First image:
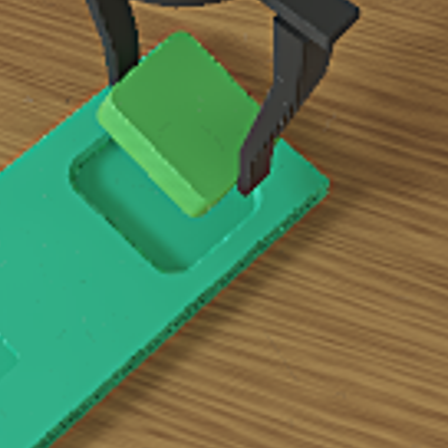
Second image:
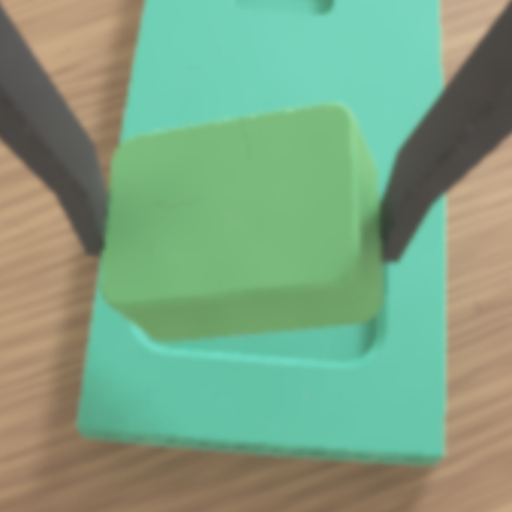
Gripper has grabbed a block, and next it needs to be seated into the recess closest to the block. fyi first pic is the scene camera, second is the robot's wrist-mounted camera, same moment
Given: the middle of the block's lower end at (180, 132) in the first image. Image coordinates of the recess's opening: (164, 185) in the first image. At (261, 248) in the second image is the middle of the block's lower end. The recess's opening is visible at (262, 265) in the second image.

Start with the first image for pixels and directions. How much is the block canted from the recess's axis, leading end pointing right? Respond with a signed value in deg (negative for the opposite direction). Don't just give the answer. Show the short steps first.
Leading end at (180, 132)
20 mm back along its center line: (194, 117)
If it were straight, that would be at (180, 102)
The difference has a component of 14.0 px right
At about 3.0 px/mm, that's 14.0 / 3.0 = 4.7 mm
Its rear end leans asin(4.7 / 20) = 14° that way, so its leading end points left
Final answer: -14
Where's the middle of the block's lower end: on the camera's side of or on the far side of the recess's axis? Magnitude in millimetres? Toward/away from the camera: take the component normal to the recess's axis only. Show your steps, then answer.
The first image: leading end at (180, 132), recess at (164, 185)
The second image: leading end at (261, 248), recess at (262, 265)
Let g be the gap along the axis, d the offset away from the first image's camera, and s the offset to the right in the first image
s ≈ 6.4 mm
In the first image it looks 17.7 mm out along the axis: 0.47 g + 0.88 d - 0.01 s = 17.7
In the second image it looks 3.5 mm out along the axis: 0.39 g - 0.61 d - 0.69 s = 3.5
Solving: g = 28.3 mm, d = 5.1 mm
Final answer: Far side, 5.1 mm
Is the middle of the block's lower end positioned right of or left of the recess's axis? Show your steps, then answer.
Leading end at (180, 132), recess at (164, 185)
Gap along the axis ≈ 28.1 mm
Pushed straight in, it lands at (182, 172)
Its miss has a component of 18.1 px right
Scale that way ≈ 2.81 px/mm
Offset = 18.1 / 2.81 = 6.4 mm
Final answer: Right
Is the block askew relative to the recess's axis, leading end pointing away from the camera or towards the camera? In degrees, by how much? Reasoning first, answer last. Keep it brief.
Leading end at (180, 132)
20 mm back along its center line: (194, 117)
If it were straight, that would be at (180, 102)
The difference has a component of 13.0 px towards the camera
At about 2.6 px/mm, that's 13.0 / 2.6 = 5.0 mm
Its rear end leans asin(5.0 / 20) = 14° that way, so its leading end points away from the camera
Final answer: Away, 14°
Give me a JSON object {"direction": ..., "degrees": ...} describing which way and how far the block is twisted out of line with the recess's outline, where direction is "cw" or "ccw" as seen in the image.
{"direction": "ccw", "degrees": 3}
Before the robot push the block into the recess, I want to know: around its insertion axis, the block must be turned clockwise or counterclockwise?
Clockwise
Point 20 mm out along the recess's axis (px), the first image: (163, 158)
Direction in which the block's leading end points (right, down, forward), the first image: [-0.26, 0.37, 0.89]
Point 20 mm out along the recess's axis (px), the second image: (264, 230)
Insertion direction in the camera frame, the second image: [-0.02, 0.40, 0.92]
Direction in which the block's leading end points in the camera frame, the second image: [0.32, 0.39, 0.86]
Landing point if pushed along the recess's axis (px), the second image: (257, 297)
